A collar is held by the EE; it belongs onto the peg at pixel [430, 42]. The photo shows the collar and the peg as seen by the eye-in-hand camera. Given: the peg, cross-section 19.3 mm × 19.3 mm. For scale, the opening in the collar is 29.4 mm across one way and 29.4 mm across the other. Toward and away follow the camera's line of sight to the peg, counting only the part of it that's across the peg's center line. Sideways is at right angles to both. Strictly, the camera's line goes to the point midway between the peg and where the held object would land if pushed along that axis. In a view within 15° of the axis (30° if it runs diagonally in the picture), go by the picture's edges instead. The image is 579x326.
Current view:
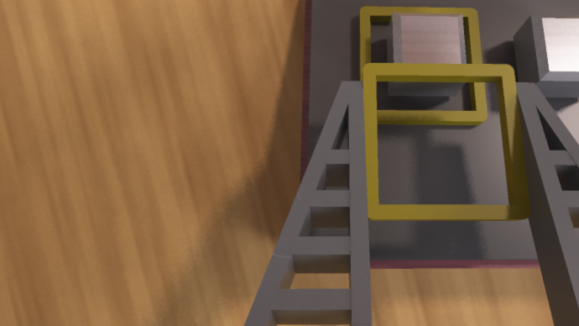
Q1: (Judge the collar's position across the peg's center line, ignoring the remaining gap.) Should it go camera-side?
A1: No.
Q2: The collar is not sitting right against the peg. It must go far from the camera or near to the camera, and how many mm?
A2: Far from the camera, by 24.3 mm.
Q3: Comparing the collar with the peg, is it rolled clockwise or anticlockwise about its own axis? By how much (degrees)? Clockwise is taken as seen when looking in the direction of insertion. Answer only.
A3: 0°
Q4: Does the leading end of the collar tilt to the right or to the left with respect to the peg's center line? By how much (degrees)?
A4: 0°
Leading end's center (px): [439, 141]
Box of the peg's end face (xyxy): [400, 15, 461, 69]
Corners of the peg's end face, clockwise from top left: [400, 15], [457, 16], [461, 69], [402, 69]
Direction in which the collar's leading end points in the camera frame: [-0.03, 0.32, 0.95]
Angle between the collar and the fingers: 72°
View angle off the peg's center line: 28°
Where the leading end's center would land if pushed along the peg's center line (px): [433, 148]
